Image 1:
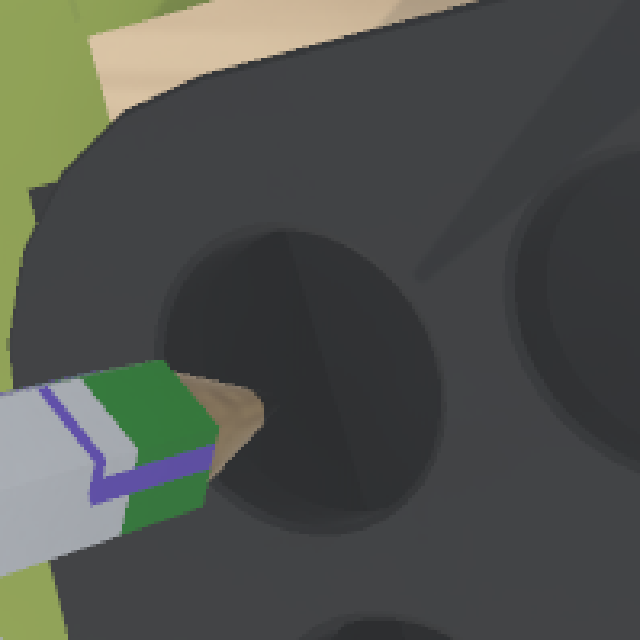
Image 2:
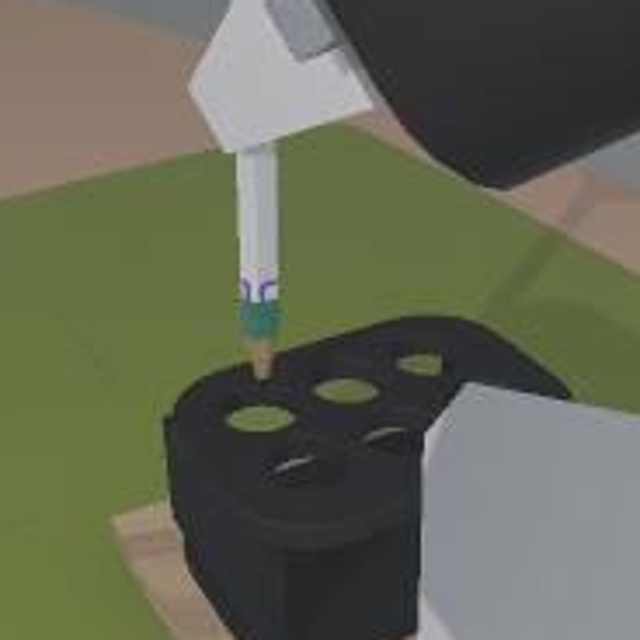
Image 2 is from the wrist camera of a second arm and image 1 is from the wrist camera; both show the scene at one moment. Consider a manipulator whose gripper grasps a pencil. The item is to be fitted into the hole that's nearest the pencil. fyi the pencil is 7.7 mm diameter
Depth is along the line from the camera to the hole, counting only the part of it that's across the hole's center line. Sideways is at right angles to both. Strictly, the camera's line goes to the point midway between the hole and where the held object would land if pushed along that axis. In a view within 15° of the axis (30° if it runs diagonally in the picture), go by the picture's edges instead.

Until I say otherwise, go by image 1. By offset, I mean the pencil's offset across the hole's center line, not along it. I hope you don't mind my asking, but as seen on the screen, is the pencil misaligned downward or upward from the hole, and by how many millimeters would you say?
Downward, 1 mm
